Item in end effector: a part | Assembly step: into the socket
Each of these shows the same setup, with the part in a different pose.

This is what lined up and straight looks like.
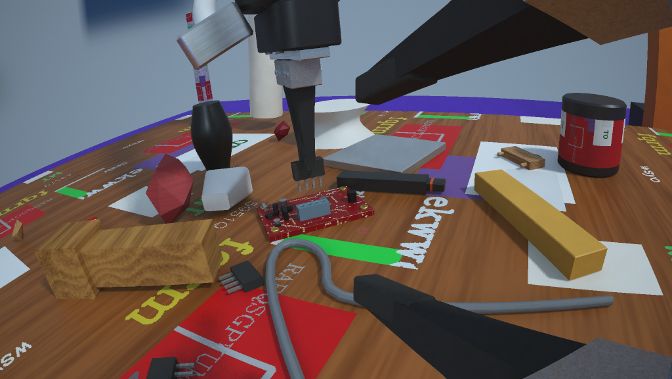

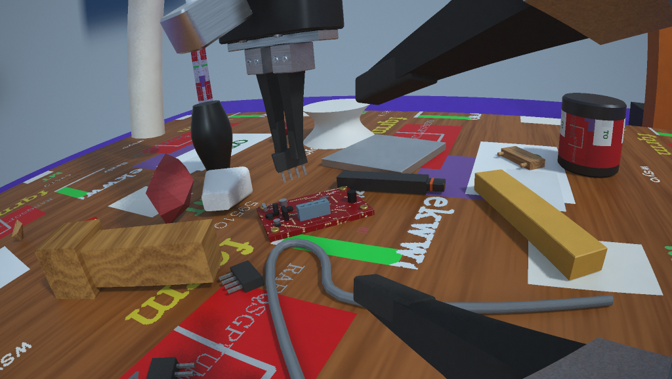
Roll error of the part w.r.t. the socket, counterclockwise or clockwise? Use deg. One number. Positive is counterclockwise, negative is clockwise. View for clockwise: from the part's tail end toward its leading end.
2

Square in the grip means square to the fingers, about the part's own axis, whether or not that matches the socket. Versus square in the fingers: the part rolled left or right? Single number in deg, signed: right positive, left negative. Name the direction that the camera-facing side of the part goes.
-27

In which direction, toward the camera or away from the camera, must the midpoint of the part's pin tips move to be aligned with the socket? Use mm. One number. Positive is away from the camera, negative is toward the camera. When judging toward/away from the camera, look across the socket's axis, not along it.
2.4

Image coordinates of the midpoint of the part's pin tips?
(295, 178)

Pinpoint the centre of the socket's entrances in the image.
(312, 203)

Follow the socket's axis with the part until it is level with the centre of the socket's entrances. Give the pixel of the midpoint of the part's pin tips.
(299, 206)

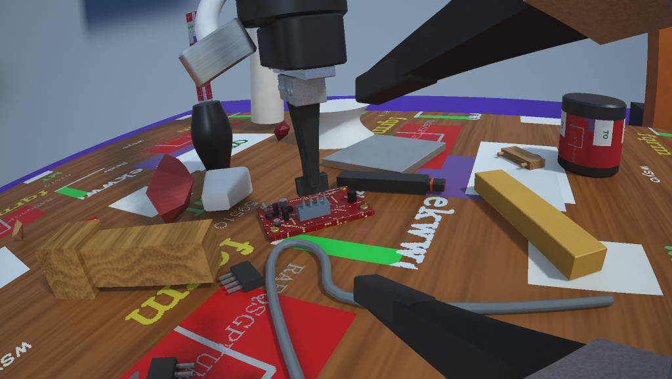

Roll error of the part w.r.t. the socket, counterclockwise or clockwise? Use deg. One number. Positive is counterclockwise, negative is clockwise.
0

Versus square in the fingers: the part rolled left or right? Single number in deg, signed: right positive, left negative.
0

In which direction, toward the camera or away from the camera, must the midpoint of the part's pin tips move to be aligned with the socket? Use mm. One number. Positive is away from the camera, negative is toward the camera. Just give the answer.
4.6

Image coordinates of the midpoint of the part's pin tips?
(314, 203)

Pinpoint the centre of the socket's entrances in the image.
(312, 203)

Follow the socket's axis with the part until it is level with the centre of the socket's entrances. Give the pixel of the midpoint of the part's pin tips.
(314, 205)

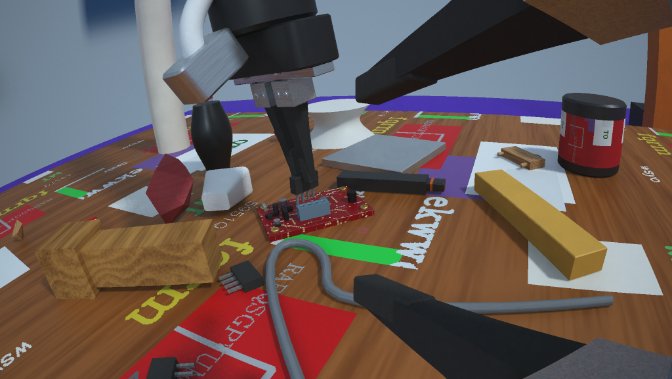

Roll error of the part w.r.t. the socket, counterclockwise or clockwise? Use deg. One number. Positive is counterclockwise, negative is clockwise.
25

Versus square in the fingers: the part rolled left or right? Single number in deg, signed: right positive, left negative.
0

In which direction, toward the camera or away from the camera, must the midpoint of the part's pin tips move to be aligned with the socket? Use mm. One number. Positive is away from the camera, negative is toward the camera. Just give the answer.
-5.8

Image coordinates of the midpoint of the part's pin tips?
(305, 200)

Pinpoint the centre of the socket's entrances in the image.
(312, 203)

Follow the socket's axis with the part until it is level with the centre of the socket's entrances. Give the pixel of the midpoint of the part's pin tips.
(305, 201)

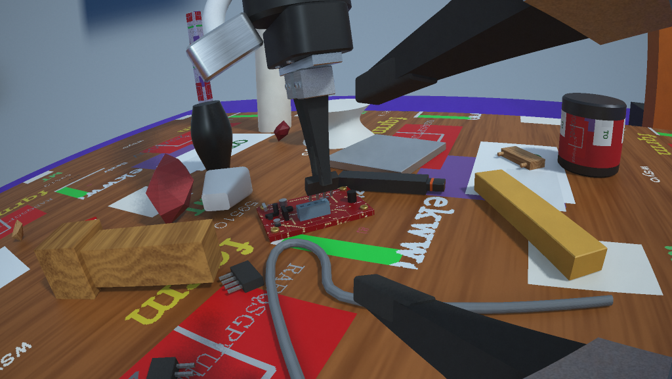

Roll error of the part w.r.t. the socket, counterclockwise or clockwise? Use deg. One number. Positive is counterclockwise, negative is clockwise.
0

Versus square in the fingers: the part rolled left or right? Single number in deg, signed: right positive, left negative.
0

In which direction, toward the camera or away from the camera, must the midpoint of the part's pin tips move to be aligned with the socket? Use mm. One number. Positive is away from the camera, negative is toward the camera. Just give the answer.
5.0

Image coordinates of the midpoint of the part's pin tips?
(320, 198)

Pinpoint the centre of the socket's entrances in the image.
(312, 203)

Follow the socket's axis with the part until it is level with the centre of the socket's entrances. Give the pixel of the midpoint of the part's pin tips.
(321, 205)

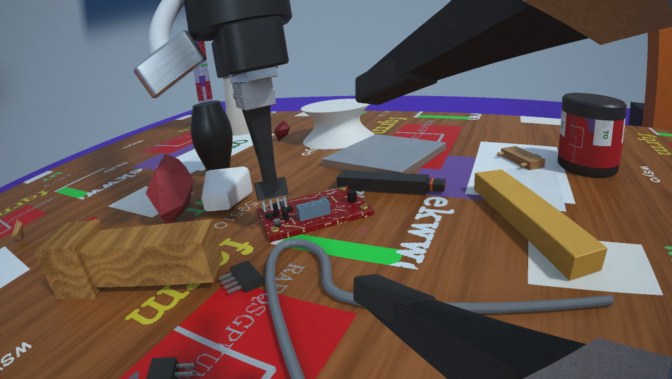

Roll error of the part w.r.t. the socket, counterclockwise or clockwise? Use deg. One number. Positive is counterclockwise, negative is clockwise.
2

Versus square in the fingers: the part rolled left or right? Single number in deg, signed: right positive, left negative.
0

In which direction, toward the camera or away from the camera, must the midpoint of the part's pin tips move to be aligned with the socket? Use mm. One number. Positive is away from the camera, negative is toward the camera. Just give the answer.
4.9

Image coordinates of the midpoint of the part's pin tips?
(275, 209)

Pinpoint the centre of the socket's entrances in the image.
(312, 203)

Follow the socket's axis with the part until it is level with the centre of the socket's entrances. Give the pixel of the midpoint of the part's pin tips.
(276, 212)

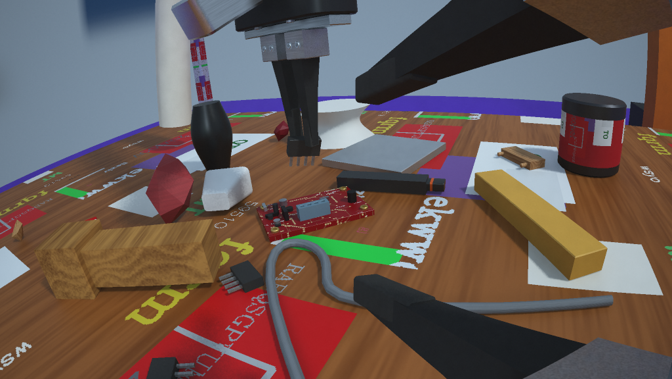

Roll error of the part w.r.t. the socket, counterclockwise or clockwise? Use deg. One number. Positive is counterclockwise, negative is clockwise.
-2

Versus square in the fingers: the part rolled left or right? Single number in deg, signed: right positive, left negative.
-25

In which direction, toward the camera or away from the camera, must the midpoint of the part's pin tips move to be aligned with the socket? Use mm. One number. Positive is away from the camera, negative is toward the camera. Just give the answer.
0.9

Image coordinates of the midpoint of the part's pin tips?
(301, 165)

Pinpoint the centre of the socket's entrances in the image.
(312, 203)

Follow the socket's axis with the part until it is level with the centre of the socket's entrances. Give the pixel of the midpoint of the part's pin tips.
(307, 204)

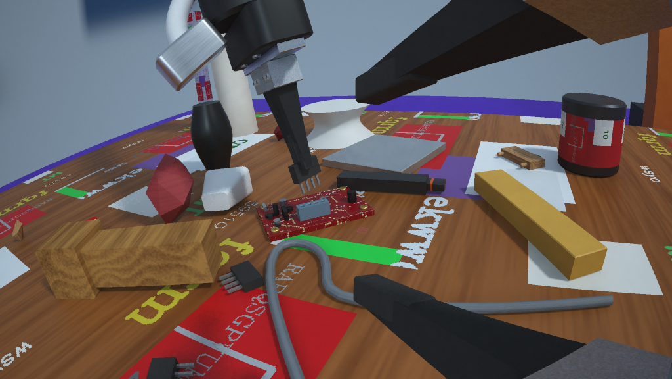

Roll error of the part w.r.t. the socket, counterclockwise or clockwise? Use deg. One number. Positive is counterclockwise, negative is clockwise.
28

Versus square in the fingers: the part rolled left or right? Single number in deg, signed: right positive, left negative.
20

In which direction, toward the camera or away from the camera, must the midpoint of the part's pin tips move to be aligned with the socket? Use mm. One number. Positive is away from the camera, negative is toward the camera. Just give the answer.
2.6

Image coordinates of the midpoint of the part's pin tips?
(311, 189)

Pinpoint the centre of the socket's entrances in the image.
(312, 203)

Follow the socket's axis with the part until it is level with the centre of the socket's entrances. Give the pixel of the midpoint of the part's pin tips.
(313, 204)
